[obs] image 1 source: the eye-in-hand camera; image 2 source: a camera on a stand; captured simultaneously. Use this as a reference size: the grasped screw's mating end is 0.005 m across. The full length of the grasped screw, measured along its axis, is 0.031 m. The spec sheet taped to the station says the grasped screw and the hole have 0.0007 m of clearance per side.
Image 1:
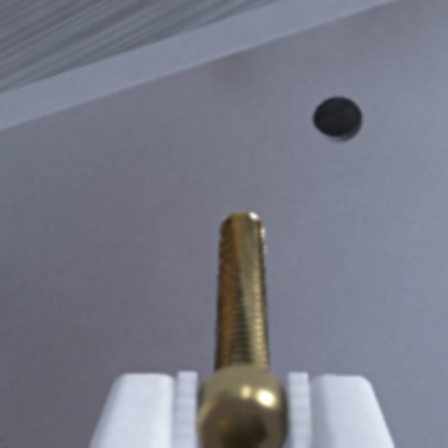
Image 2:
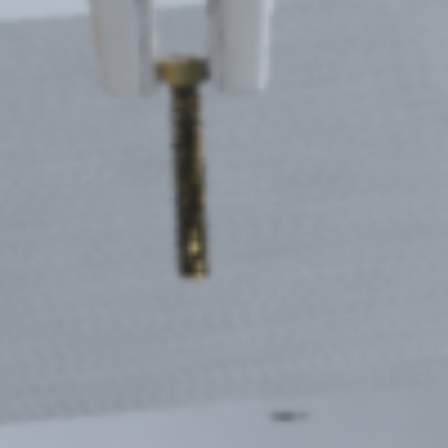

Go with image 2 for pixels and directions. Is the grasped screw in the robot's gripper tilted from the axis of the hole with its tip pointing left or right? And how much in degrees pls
0.0 degrees
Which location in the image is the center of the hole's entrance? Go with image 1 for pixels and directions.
x=337, y=119
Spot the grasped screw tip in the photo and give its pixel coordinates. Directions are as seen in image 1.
x=241, y=229
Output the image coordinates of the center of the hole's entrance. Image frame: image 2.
x=287, y=416
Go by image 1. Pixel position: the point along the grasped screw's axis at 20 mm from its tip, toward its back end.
x=241, y=348
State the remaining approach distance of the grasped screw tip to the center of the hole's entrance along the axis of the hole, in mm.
20.8 mm
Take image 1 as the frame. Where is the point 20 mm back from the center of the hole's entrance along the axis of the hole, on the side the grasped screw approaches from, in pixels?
x=353, y=201
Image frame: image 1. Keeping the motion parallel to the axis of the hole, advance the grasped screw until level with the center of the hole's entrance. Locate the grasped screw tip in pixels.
x=241, y=142
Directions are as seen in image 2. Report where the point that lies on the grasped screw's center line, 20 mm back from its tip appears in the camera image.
x=186, y=133
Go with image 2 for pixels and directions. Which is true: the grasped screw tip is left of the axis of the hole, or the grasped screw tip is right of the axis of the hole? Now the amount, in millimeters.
12.4 mm left
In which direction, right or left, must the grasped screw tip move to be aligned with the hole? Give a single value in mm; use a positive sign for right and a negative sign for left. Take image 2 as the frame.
12.4
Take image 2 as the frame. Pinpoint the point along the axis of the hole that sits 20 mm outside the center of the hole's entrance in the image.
x=281, y=276
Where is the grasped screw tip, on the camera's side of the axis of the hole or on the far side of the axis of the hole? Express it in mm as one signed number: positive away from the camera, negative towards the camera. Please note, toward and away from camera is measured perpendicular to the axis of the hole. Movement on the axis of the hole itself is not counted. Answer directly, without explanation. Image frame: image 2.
-2.3
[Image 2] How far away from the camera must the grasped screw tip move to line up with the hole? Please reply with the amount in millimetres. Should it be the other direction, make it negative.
2.3
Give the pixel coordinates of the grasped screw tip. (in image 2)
x=193, y=276
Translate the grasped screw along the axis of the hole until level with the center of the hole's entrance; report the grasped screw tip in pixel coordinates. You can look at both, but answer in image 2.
x=200, y=422
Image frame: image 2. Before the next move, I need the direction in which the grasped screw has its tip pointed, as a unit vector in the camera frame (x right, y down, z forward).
[0.03, 0.95, 0.30]
